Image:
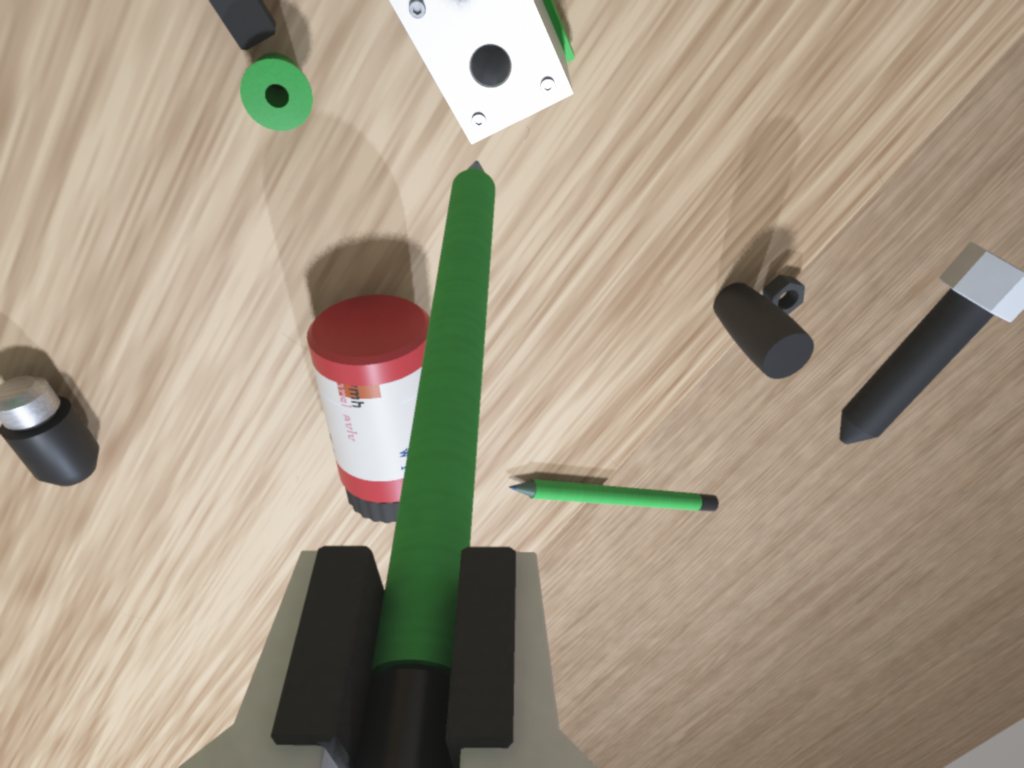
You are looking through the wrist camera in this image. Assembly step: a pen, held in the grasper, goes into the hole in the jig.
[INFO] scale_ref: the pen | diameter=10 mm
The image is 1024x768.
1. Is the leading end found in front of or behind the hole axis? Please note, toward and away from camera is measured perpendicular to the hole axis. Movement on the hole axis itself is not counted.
behind
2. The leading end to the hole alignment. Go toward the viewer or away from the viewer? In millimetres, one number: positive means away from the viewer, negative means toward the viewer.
-6.0
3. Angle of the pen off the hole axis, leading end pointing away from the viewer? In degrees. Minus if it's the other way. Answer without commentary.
1
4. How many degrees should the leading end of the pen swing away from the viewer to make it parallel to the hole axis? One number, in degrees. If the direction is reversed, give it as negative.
-1
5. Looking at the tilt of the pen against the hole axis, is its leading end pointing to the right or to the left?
right
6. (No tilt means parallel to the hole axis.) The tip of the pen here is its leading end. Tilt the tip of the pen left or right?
Left
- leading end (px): x=476, y=162
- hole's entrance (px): x=490, y=66
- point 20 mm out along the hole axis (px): x=490, y=96
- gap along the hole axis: 43.8 mm
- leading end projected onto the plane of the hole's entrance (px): x=479, y=87
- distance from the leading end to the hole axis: 6.7 mm
